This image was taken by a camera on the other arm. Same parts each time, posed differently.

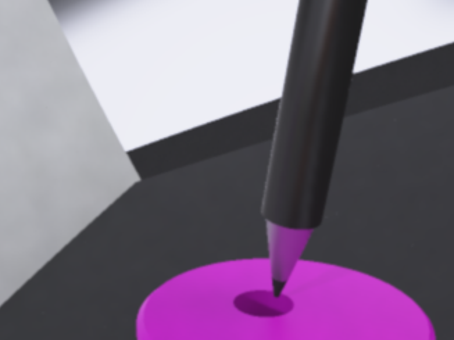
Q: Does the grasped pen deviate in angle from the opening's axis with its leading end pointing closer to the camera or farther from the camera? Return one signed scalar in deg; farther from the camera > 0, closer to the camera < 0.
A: +6

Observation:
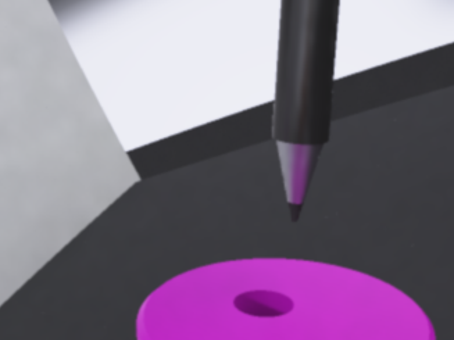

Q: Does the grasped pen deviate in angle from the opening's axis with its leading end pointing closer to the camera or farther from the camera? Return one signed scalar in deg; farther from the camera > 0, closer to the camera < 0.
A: 0

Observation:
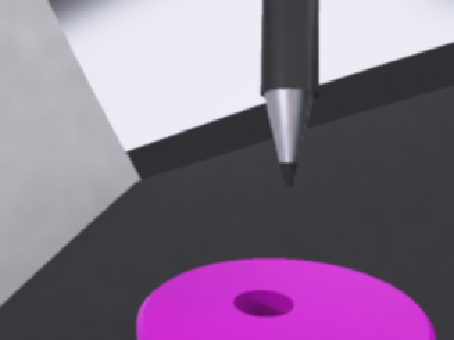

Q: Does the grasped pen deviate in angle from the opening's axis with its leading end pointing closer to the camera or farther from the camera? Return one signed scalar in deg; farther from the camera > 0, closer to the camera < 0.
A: -22

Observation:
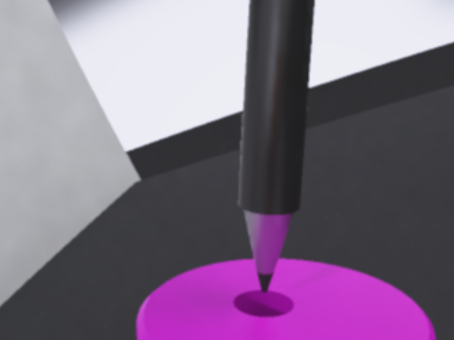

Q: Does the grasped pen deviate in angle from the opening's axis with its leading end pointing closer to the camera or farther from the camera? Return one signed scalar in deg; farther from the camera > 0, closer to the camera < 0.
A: 0

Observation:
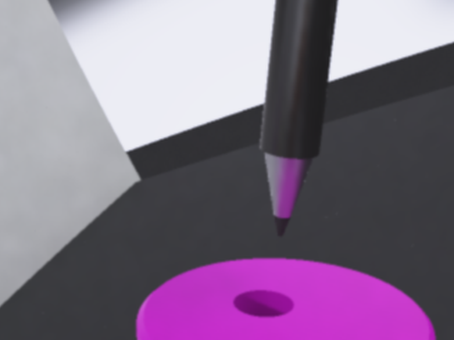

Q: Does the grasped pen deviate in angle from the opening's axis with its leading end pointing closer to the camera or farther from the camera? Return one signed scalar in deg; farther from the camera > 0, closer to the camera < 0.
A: +2

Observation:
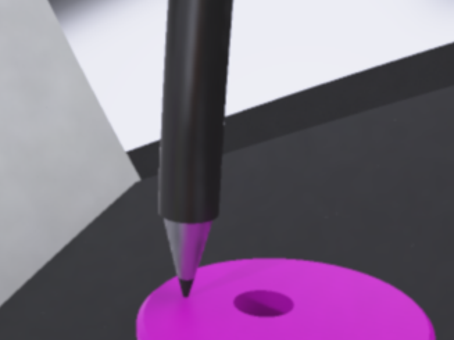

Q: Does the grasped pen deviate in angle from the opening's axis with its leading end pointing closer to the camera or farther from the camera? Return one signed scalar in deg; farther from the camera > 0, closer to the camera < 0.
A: +2

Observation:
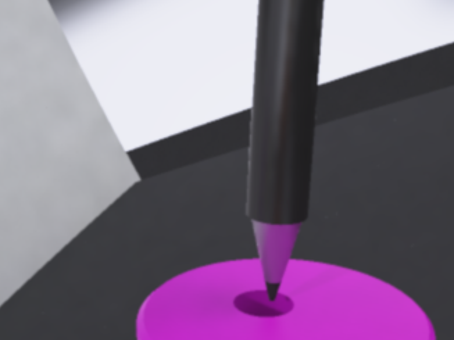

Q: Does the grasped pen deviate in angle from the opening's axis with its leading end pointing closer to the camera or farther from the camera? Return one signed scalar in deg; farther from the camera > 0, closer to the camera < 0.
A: 0

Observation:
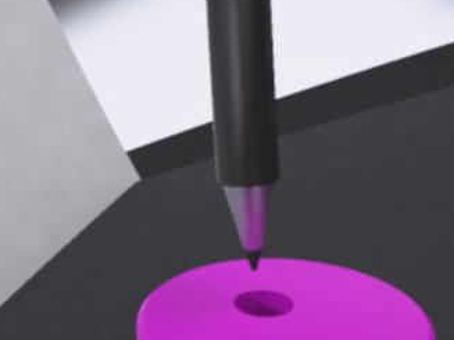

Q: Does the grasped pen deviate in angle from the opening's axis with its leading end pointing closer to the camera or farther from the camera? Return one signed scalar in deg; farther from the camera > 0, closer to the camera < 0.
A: -2
